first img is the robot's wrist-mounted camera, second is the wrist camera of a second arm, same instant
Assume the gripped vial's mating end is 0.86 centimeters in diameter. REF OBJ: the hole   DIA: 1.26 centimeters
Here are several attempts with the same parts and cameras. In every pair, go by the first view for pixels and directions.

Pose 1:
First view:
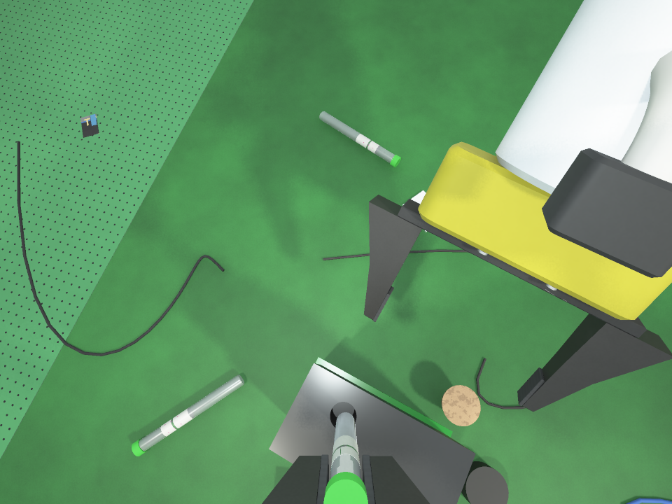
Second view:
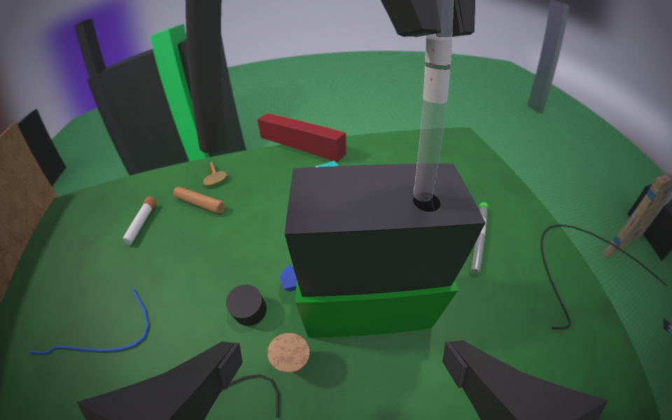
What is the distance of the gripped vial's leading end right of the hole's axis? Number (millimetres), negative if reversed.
1.0
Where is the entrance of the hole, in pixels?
(343, 416)

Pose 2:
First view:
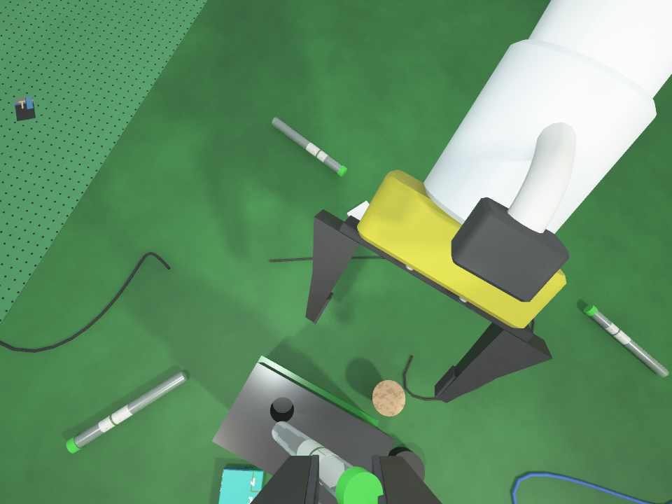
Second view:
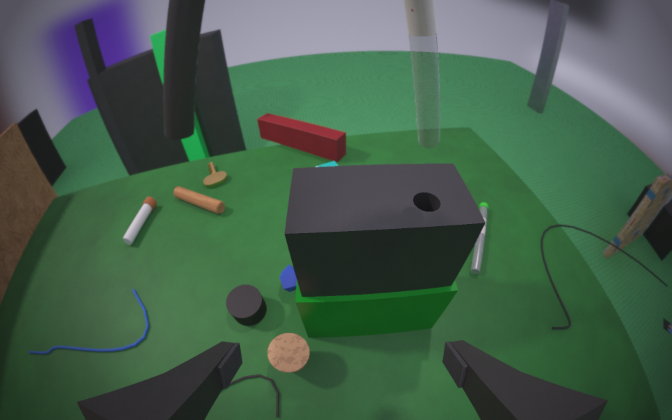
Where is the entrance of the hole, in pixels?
(282, 409)

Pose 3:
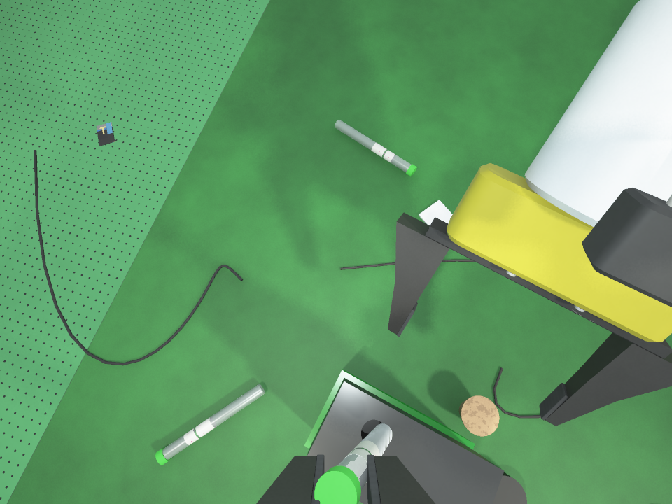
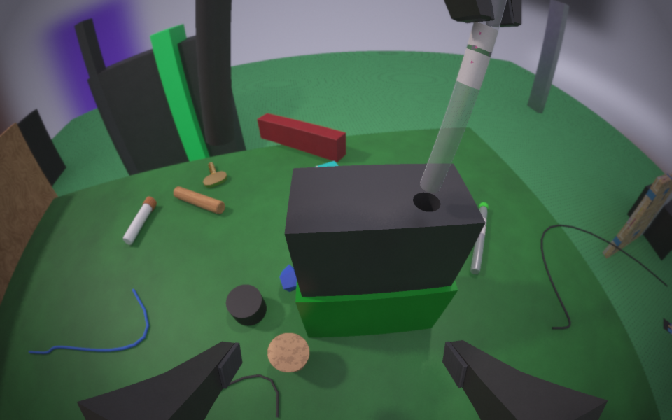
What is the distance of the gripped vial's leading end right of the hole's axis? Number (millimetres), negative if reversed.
3.5
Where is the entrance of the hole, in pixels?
(374, 433)

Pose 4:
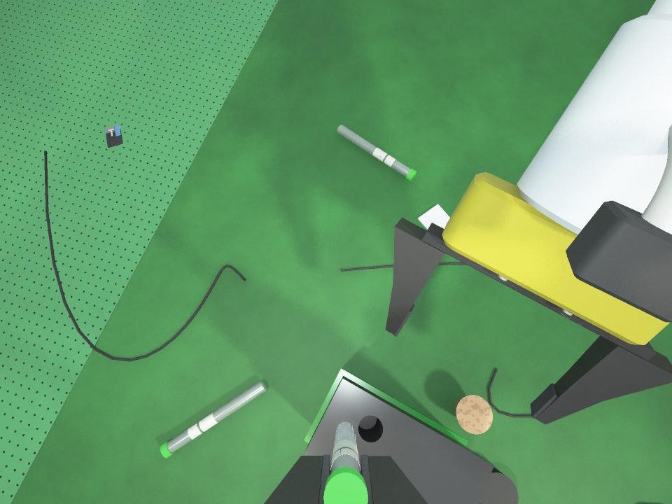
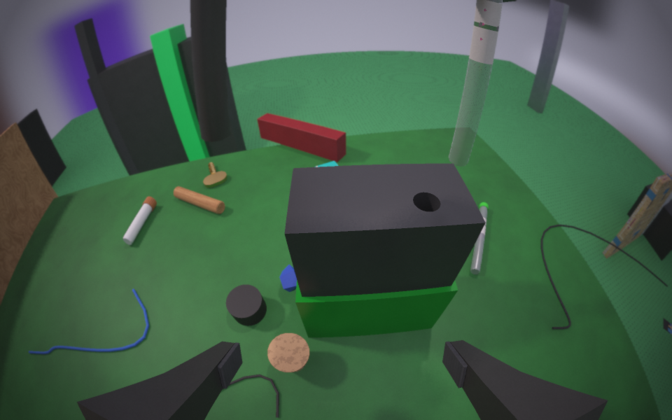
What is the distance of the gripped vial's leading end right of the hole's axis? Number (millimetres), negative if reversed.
-12.9
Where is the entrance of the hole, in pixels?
(370, 428)
